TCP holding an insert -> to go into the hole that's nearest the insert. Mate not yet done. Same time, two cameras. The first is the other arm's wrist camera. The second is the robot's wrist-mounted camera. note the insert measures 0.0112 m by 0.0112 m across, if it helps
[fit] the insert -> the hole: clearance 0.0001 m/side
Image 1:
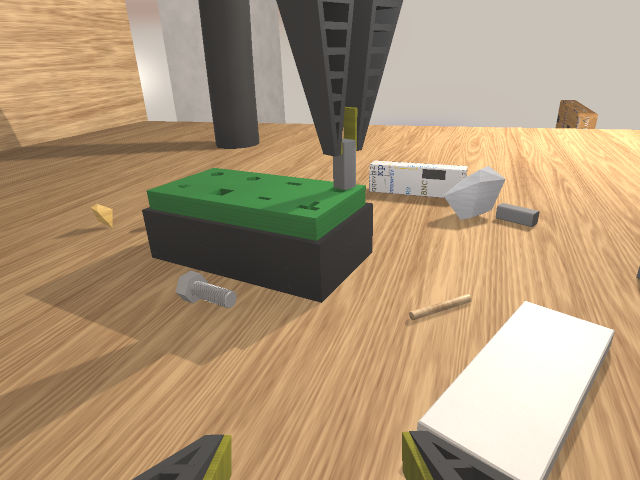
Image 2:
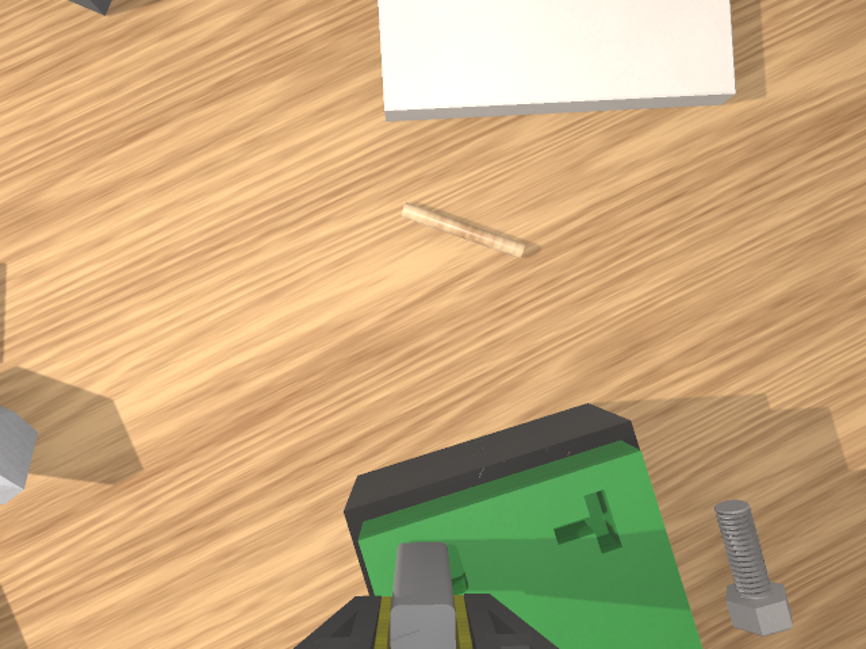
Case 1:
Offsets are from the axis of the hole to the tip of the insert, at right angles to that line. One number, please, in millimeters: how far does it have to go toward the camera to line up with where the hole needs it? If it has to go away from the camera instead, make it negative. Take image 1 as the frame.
+1.2 mm
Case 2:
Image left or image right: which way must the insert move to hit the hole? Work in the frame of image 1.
Image left
